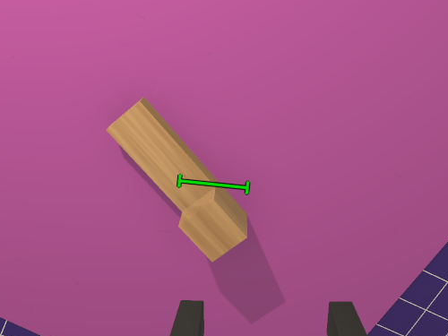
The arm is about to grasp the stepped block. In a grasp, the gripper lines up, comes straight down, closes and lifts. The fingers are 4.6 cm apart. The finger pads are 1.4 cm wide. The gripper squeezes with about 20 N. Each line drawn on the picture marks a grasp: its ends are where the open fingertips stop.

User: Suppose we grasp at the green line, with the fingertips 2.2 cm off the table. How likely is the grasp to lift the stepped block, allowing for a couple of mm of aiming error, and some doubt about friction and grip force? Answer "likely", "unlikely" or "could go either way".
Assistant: unlikely
